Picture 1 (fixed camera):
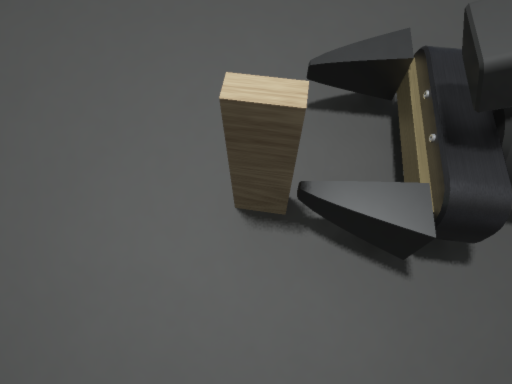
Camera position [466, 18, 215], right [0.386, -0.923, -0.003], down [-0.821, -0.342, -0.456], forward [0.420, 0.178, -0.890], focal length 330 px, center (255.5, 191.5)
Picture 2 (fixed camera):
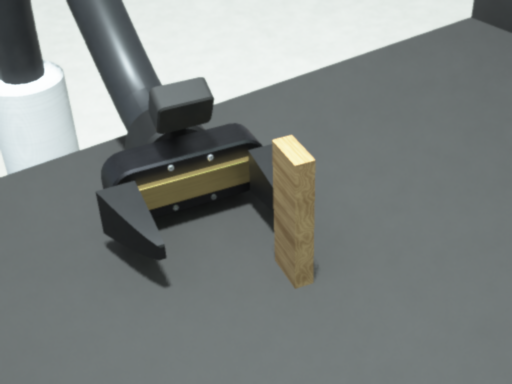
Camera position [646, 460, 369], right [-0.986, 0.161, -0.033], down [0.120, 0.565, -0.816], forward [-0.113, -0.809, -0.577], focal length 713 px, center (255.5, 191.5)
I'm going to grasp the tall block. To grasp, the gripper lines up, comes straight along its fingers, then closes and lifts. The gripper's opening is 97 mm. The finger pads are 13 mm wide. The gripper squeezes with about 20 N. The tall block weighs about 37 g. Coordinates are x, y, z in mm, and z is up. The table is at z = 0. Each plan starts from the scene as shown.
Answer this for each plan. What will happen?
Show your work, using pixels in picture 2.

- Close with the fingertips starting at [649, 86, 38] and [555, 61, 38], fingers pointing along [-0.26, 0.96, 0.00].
Open fingertips: [180, 277] and [304, 237]
Their height above the table: 38 mm
Way in: a finger hits the tall block at [288, 213].
Answer: A finger hits the tall block on the way in.

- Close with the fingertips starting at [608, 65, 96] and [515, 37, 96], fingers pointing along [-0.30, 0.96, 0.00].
Open fingertips: [230, 184] and [352, 146]
Their height above the table: 96 mm
Way in: clear.
The fingers overlap it by 16 mm from their tips.
Width at the pads: 15 mm
Once gripped, the pads press on it head-on.
Weight: about 37 g
Center of mass: [293, 214]
The pads can hold that.
Answer: It's held firmly, and lifts cleanly.
